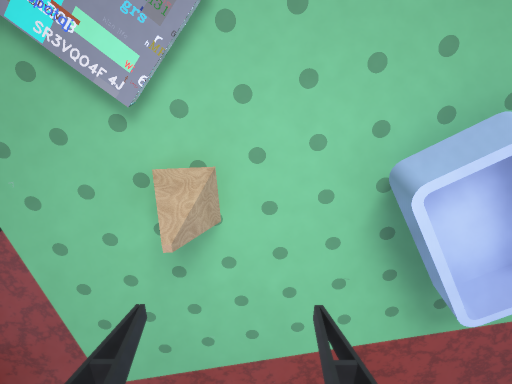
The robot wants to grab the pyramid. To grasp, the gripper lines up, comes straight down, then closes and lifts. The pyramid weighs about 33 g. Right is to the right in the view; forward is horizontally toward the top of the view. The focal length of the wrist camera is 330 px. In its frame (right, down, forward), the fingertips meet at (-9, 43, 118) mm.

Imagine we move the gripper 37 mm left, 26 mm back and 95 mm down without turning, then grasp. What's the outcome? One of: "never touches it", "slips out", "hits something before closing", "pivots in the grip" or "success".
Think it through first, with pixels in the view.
Open fingertips: (137, 229) and (230, 230)
Their height above the table: 43 mm
Way in: clear.
The fingers overlap it by 24 mm from their tips.
Width at the pads: 20 mm
Once gripped, the pads press on it about 15° from head-on.
Weight: about 33 g
Center of mass: (183, 208), 3 mm horizontally from the middle of where it's gripped
The pads can hold that.
Answer: success

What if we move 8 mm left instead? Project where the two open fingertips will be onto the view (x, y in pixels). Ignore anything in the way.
(124, 311) and (291, 311)
